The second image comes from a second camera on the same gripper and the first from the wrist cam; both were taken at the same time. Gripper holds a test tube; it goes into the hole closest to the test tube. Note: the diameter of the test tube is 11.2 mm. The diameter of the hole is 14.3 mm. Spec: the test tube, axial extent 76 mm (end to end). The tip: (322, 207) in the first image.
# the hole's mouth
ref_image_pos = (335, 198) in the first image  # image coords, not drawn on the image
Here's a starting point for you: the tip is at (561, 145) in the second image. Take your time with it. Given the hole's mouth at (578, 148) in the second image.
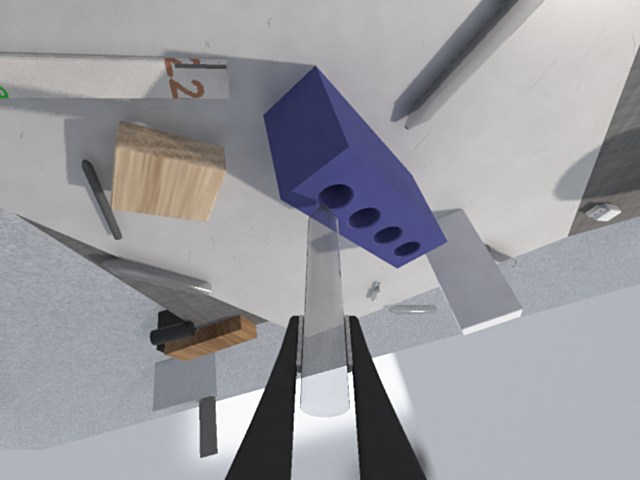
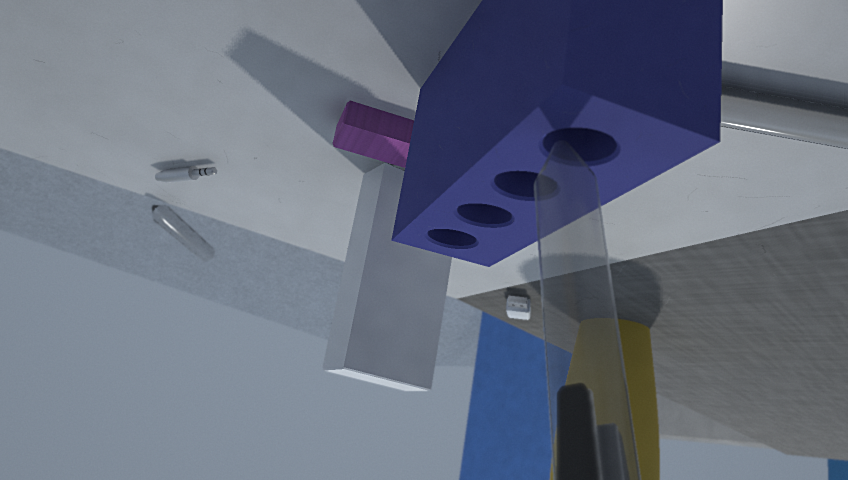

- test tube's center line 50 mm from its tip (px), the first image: (323, 310)
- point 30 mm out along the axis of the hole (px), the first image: (355, 261)
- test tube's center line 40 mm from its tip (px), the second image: (580, 329)
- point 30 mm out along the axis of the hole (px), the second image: (564, 294)
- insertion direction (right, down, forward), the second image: [0.16, -0.93, 0.33]
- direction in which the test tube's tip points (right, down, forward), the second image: [0.05, -0.79, 0.61]
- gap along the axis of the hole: 2.3 mm
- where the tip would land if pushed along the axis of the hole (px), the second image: (562, 135)
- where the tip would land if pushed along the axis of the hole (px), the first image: (321, 202)

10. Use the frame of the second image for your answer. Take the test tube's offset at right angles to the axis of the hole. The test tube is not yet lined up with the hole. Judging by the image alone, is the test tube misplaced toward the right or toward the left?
Toward the left

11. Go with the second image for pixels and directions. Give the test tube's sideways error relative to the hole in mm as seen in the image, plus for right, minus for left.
-3.4 mm

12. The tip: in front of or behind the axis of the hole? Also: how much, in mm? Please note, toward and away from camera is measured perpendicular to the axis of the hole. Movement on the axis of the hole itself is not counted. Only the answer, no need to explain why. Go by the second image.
in front, 4.6 mm

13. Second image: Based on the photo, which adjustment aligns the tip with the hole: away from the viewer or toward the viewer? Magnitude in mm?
away, 4.6 mm

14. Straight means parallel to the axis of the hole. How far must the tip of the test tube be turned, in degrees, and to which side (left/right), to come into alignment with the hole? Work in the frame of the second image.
9 degrees, right

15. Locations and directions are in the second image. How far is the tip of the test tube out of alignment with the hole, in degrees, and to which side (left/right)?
9 degrees, left

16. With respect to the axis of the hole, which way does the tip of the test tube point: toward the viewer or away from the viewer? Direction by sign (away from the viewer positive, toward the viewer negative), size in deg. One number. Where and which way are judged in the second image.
17

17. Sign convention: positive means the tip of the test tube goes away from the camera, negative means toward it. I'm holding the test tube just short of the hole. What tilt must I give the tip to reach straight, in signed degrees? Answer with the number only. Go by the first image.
-17

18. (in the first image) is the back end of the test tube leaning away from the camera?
no

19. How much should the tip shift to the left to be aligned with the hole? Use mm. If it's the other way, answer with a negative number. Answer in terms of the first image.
-5.7
